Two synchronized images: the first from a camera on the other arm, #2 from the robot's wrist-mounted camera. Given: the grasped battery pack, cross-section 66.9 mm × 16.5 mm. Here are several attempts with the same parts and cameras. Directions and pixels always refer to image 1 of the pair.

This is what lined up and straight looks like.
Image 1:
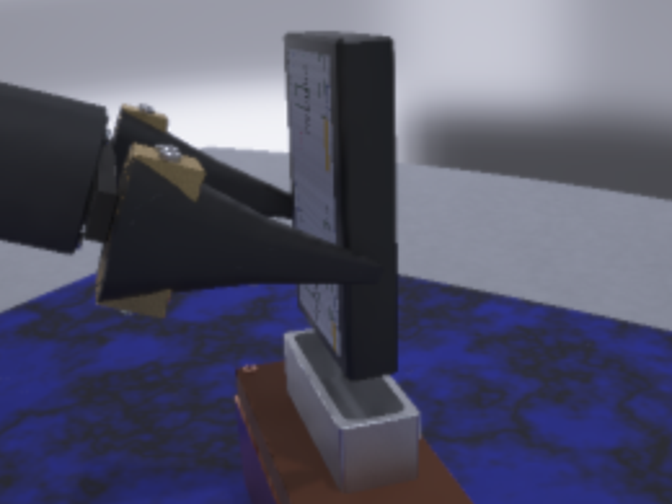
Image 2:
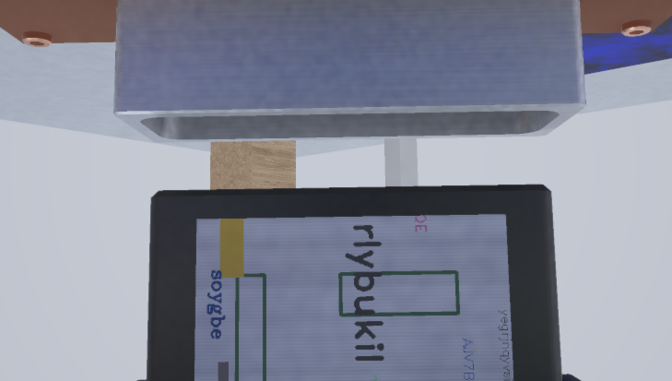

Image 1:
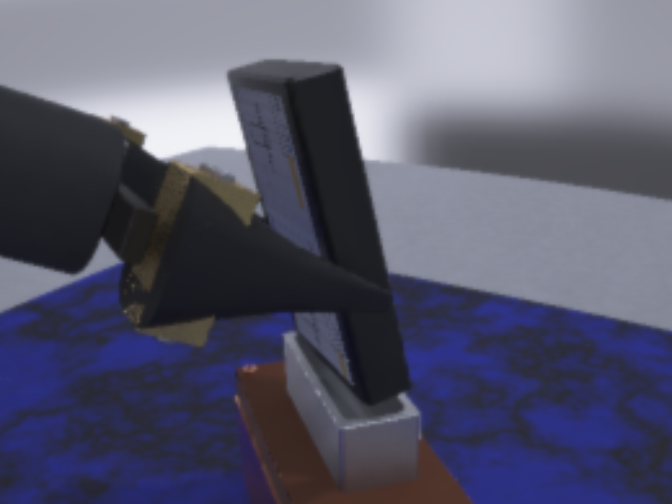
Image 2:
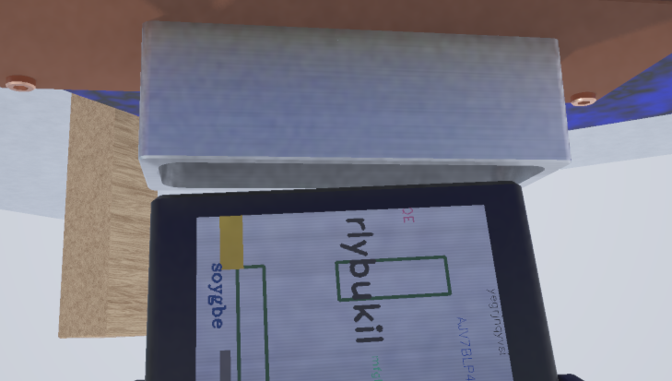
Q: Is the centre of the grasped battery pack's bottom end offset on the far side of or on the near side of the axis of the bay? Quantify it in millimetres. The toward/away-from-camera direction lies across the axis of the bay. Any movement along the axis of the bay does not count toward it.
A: 3 mm to the near side
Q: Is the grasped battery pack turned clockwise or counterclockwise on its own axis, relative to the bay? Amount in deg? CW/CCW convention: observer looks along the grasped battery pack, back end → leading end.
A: 5° counterclockwise
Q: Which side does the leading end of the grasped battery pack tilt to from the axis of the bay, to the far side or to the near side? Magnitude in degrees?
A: 3° to the far side
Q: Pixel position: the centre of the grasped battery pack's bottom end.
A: (349, 360)
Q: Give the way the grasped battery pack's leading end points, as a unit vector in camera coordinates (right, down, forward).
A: [0.20, 0.85, 0.48]

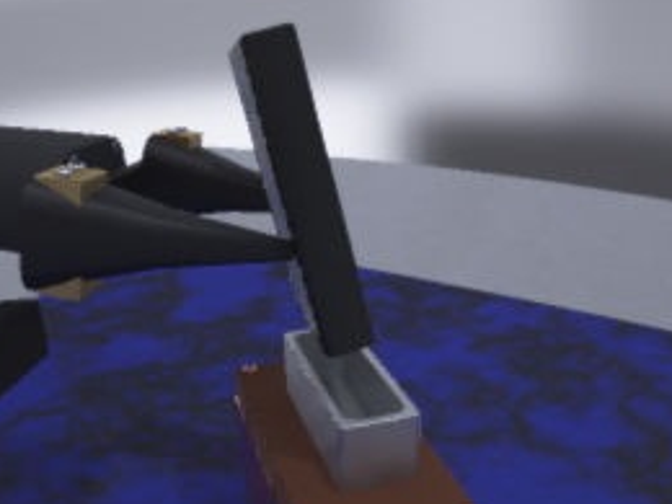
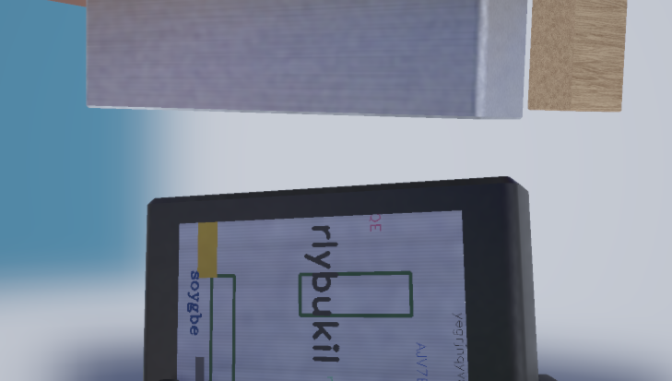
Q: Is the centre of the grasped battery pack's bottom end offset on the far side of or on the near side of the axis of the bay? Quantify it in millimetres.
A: 7 mm to the far side
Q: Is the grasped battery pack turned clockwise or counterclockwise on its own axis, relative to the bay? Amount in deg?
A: 5° clockwise
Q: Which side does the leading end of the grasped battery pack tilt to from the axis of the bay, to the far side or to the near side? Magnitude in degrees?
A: 5° to the near side
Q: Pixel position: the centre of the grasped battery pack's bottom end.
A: (333, 324)
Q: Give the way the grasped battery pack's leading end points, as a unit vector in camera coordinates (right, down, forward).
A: [0.23, 0.90, 0.37]
